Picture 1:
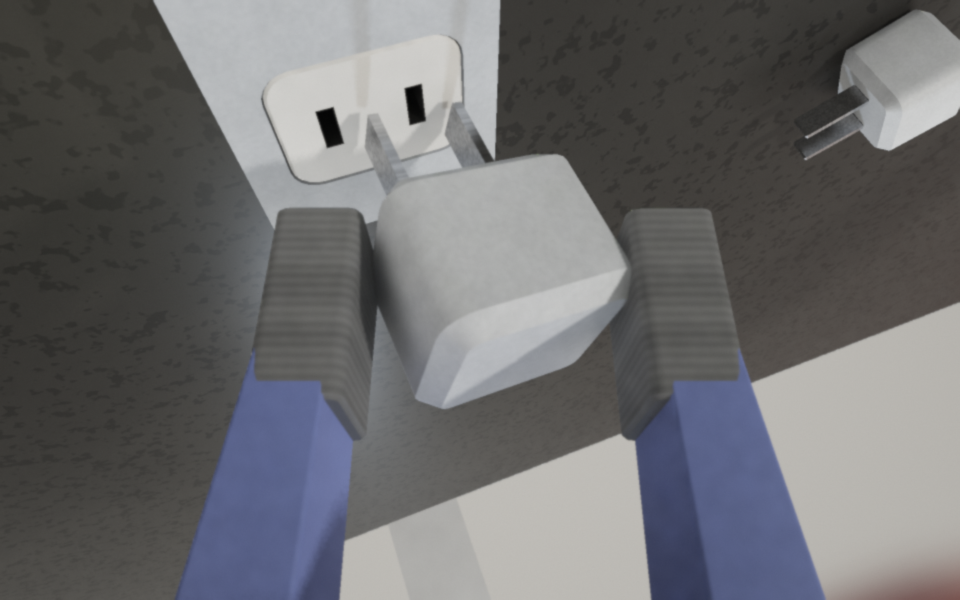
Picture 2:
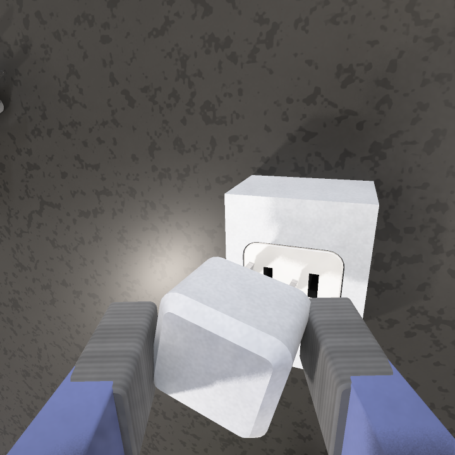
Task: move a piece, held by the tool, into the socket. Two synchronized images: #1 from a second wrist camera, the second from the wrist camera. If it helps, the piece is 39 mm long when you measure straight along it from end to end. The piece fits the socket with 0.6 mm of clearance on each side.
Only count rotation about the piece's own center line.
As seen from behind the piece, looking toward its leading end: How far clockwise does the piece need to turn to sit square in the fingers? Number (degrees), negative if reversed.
-14
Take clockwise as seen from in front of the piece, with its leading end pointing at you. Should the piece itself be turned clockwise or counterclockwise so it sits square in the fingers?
clockwise
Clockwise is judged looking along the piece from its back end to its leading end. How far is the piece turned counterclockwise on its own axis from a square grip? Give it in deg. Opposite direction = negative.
-14
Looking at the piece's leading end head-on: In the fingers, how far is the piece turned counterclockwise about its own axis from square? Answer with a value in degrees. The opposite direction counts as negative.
+14
